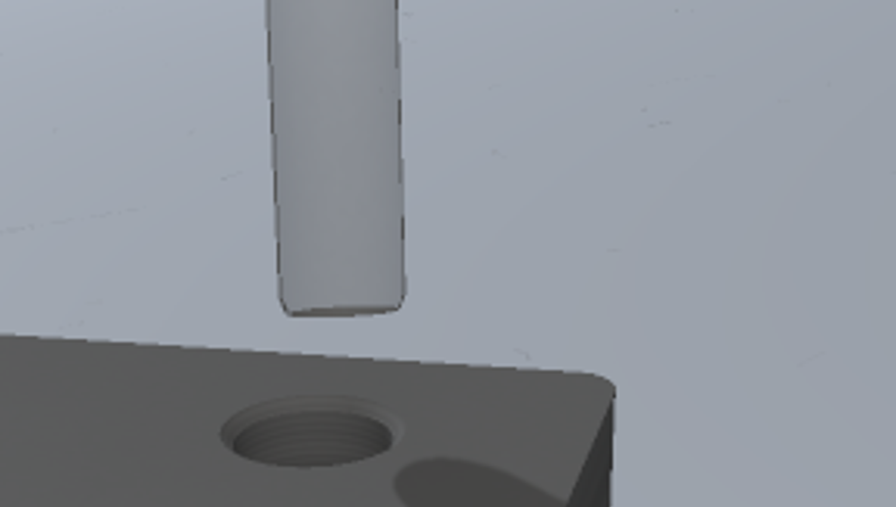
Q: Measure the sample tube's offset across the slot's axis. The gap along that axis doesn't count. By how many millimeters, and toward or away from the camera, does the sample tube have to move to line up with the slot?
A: 2 mm toward the camera.

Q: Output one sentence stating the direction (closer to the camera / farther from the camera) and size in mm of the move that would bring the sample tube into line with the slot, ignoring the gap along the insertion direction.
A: Move it 2 mm closer to the camera.

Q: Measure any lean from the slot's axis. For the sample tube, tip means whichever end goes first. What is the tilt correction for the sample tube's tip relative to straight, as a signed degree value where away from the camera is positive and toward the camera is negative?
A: +14°

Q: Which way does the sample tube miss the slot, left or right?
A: right

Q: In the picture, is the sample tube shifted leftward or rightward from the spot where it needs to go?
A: It's shifted rightward.
